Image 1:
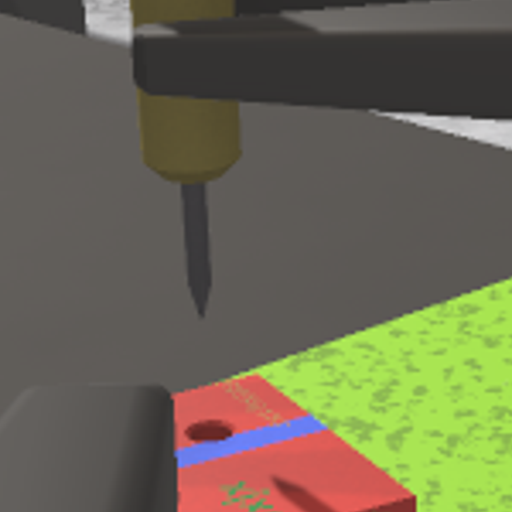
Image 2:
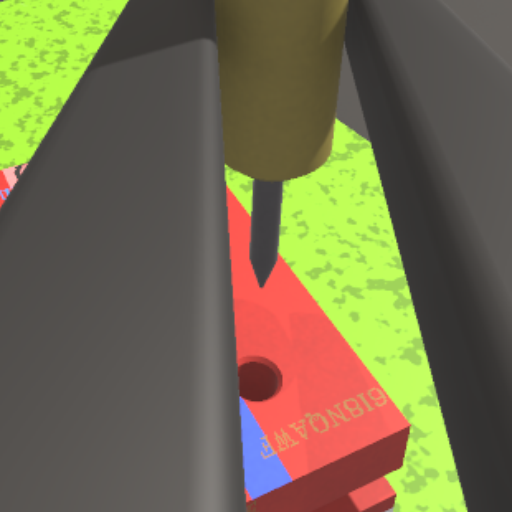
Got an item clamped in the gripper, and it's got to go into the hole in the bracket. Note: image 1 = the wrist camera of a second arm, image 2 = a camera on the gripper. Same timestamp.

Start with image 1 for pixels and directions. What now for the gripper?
It's lined up and straight, so push it straight in.
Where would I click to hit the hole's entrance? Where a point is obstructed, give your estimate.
(210, 431)
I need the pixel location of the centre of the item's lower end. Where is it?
(201, 317)
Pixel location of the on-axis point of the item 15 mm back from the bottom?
(194, 196)
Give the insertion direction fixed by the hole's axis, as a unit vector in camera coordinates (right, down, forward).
[0.04, 0.88, 0.47]
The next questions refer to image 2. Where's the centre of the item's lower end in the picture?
(261, 286)
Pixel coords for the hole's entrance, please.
(255, 378)
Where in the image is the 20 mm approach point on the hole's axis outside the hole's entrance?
(263, 249)
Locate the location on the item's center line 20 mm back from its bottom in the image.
(271, 137)
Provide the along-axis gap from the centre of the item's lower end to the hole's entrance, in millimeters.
15
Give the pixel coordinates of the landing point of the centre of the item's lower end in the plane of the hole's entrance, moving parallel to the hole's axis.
(255, 378)
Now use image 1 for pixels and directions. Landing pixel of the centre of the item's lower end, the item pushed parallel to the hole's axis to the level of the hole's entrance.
(210, 431)
